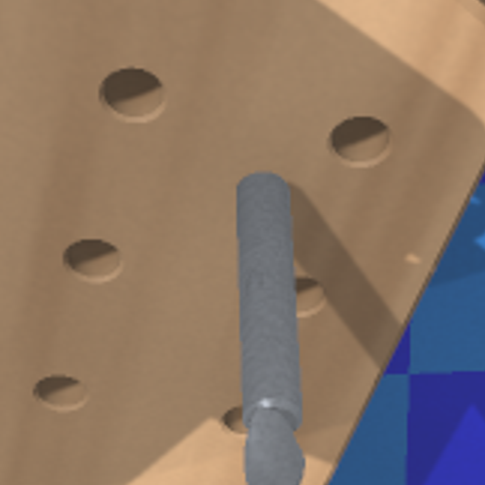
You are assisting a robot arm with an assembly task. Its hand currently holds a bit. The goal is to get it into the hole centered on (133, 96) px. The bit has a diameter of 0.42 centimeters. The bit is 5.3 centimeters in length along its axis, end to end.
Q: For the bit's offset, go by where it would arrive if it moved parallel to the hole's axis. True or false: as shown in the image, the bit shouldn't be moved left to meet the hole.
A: False

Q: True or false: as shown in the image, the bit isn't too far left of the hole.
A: True

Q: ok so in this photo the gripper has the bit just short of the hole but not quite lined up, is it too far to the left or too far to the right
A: too far to the right

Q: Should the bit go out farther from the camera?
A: No

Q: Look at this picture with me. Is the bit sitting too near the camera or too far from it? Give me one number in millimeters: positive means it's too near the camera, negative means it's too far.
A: -7.5 mm
